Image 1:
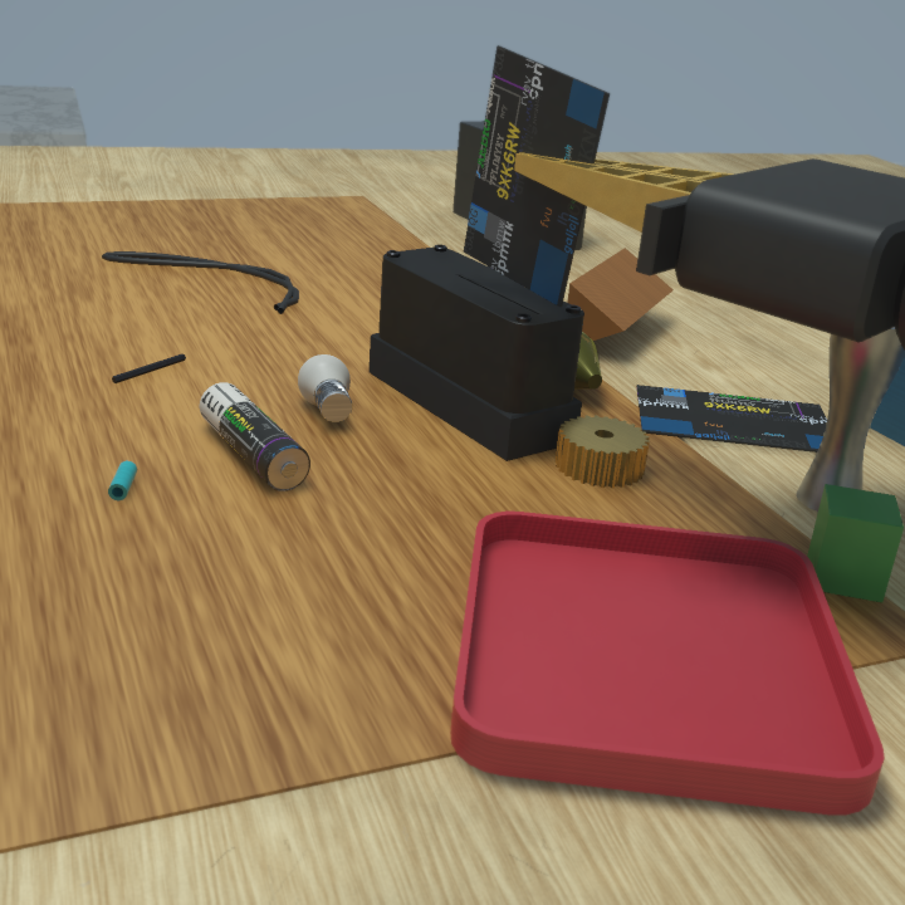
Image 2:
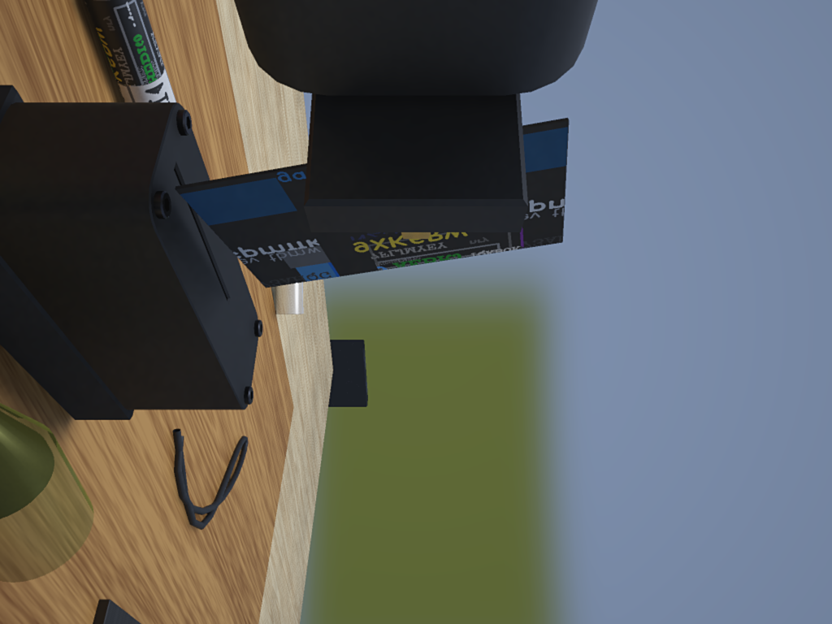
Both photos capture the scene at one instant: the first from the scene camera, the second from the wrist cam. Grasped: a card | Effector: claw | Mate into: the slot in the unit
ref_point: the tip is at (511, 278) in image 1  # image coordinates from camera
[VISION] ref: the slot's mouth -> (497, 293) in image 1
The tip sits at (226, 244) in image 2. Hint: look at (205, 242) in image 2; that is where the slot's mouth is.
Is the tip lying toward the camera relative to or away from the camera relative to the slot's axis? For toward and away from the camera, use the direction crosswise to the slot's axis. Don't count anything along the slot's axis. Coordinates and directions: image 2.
toward

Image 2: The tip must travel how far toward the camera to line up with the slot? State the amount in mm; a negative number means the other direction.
-4.9

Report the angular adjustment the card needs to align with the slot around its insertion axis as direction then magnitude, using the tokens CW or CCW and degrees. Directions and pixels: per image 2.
CW 11

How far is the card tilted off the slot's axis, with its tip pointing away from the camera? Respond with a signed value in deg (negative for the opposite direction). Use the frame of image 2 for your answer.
6

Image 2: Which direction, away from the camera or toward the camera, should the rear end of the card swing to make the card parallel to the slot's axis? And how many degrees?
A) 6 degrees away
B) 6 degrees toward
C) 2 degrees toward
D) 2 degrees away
A
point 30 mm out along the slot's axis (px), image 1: (504, 221)
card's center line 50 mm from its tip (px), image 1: (533, 162)
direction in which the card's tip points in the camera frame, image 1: [-0.14, 0.80, 0.58]
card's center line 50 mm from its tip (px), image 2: (418, 213)
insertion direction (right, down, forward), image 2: [-1.00, 0.00, 0.00]
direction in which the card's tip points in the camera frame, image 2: [-0.98, 0.14, 0.13]
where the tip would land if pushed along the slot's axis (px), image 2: (200, 244)
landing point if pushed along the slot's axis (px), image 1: (509, 294)

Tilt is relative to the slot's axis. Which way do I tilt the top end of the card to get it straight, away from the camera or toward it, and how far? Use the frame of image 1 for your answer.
Away from the camera, 10 degrees

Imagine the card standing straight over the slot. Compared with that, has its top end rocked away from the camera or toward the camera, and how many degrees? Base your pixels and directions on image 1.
Toward the camera, 10 degrees.
